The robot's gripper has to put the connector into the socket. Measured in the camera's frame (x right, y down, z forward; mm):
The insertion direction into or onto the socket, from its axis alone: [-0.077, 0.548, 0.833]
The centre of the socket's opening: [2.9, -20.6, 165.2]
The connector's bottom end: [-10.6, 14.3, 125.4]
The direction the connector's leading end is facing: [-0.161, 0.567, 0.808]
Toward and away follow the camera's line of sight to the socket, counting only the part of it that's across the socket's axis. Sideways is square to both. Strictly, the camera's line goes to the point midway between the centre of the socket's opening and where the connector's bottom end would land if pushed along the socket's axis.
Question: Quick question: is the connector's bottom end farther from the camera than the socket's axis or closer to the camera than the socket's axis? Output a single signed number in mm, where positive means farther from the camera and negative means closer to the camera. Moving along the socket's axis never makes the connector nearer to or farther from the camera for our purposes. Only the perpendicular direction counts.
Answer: -51.9
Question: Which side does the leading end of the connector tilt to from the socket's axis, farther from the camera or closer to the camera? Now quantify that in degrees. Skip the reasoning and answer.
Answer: Closer, 2°
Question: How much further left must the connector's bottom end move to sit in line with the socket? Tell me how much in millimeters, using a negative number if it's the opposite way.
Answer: -11.2
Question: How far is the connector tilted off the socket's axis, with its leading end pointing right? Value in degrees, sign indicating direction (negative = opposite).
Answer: -5
